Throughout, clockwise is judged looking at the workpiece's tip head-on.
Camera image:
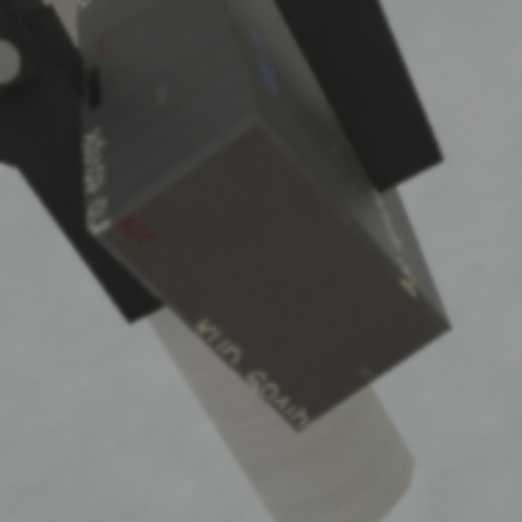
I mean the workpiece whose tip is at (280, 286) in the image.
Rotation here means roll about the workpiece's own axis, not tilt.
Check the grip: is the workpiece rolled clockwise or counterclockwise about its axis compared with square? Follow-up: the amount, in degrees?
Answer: 8.7° counterclockwise
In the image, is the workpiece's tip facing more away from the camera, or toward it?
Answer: toward
